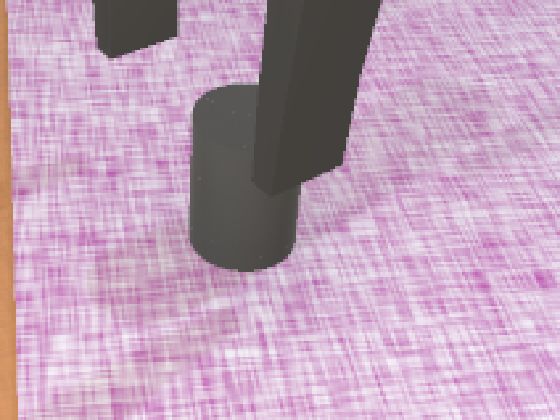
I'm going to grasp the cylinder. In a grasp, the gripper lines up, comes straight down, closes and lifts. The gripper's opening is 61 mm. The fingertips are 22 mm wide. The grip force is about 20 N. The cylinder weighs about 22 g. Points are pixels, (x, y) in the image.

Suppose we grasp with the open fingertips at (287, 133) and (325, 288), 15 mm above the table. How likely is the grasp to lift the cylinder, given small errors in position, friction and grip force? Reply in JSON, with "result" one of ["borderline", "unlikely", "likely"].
{"result": "borderline"}
